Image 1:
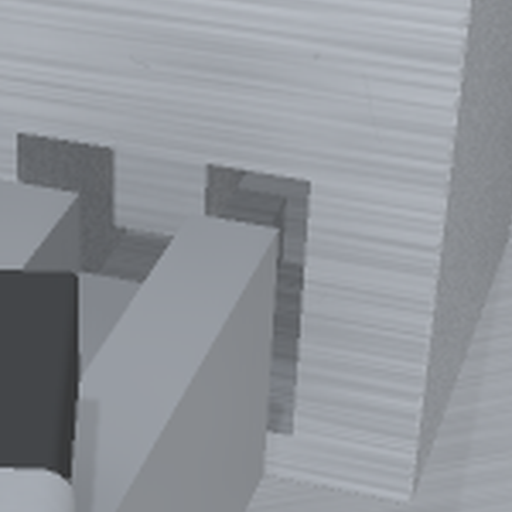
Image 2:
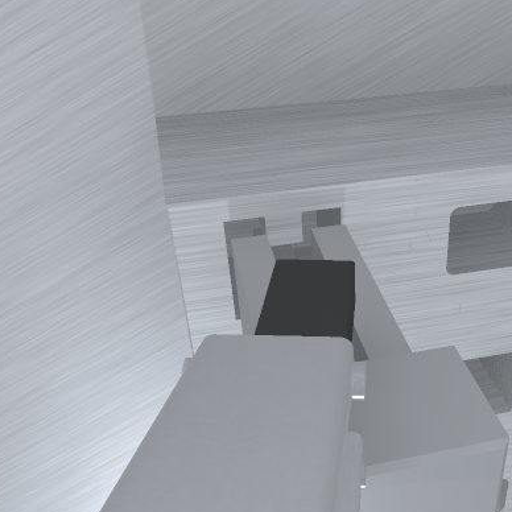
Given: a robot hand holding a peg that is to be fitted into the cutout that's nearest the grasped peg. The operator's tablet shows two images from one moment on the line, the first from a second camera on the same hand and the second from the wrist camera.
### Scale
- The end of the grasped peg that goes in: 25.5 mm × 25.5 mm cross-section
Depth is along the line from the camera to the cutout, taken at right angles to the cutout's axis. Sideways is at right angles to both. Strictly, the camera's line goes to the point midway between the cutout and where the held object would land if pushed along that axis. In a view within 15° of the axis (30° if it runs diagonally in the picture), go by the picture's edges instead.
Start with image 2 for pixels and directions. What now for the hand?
It's lined up and straight, so slide it straight in.
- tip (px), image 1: (137, 322)
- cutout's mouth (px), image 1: (158, 288)
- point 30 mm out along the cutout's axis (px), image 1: (40, 475)
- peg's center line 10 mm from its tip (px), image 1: (99, 382)
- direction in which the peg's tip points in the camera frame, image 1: [0.34, -0.57, 0.75]
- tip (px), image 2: (291, 277)
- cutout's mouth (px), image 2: (286, 265)
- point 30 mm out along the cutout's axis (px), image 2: (312, 339)
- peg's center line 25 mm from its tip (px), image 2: (314, 340)
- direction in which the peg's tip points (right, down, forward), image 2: [-0.26, -0.59, 0.77]
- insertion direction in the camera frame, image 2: [-0.26, -0.59, 0.77]
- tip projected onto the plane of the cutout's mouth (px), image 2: (286, 264)
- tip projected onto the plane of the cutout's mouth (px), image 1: (157, 290)
